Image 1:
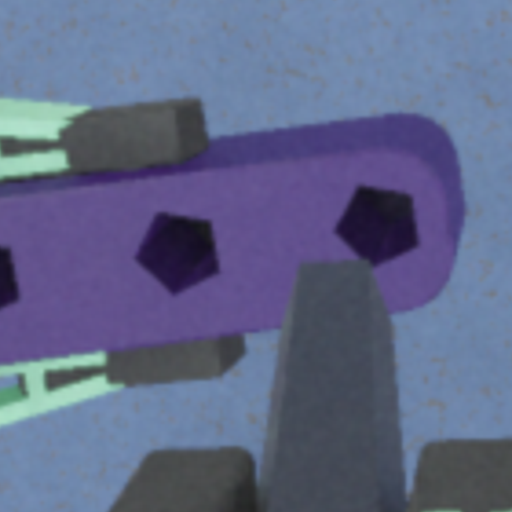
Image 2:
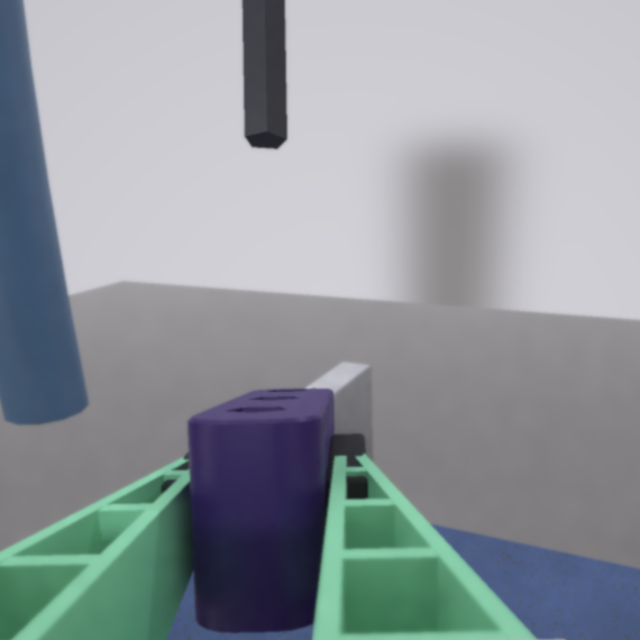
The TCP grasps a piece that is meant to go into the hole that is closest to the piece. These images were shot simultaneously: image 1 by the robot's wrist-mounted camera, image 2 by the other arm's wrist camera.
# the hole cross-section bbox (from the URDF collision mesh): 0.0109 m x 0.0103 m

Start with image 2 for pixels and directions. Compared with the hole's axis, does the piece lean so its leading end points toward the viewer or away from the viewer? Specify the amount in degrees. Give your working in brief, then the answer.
If it were straight, the piece would be seen about 108° from end-on
It's seen about 113° from end-on
Its tail end leans 113 - 108 = 5° away from the viewer, so its leading end points toward the viewer
Answer: Toward, 5°
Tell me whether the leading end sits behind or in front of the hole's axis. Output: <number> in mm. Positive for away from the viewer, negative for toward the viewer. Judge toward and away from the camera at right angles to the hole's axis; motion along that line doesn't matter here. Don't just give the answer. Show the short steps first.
Image 2: leading end at [265, 141], hole at [287, 390]
Image 1: leading end at [336, 306], hole at [379, 225]
Let g be the gap along the axis, d the offset away from image 2's camera, and s the offset to the right in image 2
s ≈ -3.6 mm
In image 2 it looks 61.5 mm out along the axis: 1.0 g + 0.06 d = 61.5
In image 1 it looks -0.5 mm across the axis (right is positive): 0.78 d + 0.63 s = -0.5
Solving: g = 61.4 mm, d = 2.3 mm
Answer: 2.3
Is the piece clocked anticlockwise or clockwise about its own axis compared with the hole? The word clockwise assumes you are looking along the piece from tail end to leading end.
Anticlockwise
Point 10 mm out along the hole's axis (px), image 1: [371, 241]
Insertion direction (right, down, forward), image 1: [-0.05, -0.22, 0.97]
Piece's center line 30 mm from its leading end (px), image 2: [263, 19]
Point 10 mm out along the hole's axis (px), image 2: [286, 350]
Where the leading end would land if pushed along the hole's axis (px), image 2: [273, 390]
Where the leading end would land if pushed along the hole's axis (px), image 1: [388, 193]
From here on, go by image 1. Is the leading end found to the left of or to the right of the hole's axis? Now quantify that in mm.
Right, 1.3 mm
